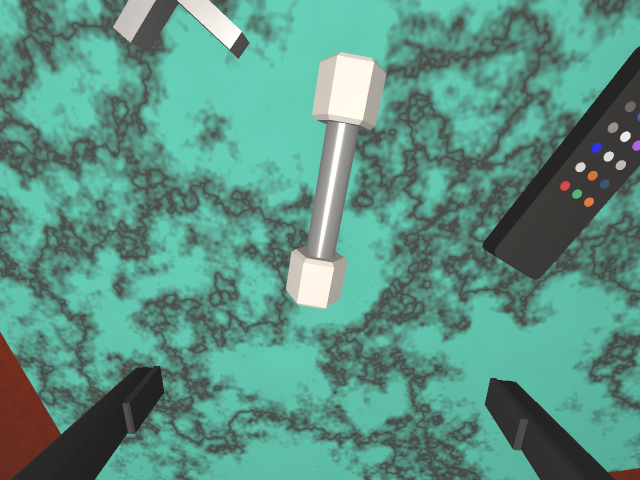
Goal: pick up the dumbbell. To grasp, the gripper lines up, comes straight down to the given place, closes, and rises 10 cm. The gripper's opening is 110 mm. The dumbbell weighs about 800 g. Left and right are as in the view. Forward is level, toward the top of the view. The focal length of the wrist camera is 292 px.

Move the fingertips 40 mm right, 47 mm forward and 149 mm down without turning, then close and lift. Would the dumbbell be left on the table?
No

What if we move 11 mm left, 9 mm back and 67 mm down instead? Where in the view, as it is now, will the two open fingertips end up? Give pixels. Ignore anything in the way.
[210, 306] and [403, 312]

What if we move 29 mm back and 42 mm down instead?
[216, 365] and [434, 373]

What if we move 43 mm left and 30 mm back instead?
[61, 442] and [354, 454]

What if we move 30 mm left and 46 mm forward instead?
[45, 251] and [408, 261]

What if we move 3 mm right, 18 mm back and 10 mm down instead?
[190, 398] and [473, 409]

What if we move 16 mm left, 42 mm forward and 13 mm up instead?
[50, 280] and [473, 293]

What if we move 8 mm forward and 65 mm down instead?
[225, 280] and [426, 286]
